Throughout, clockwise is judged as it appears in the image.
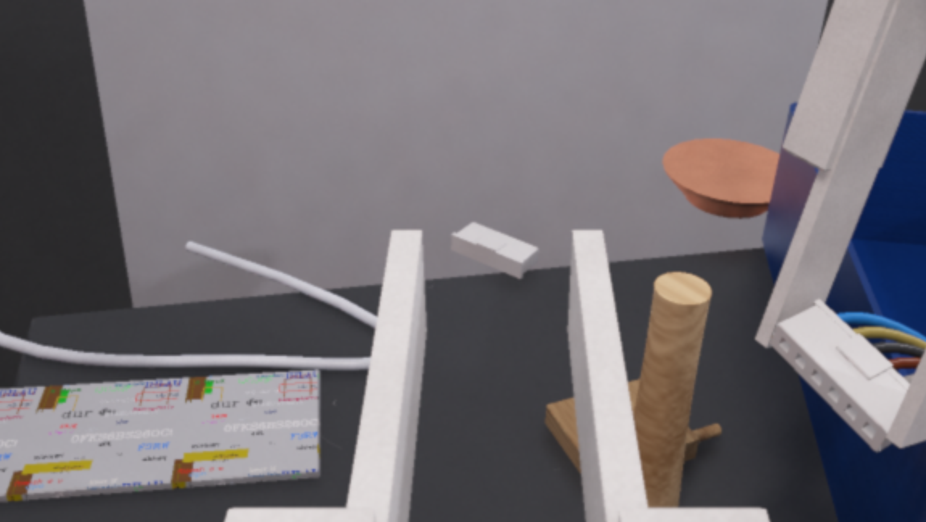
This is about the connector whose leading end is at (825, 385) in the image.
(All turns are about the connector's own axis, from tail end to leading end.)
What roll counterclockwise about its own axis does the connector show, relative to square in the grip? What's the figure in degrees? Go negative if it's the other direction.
-13

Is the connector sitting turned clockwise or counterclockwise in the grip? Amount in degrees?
clockwise, 13 degrees
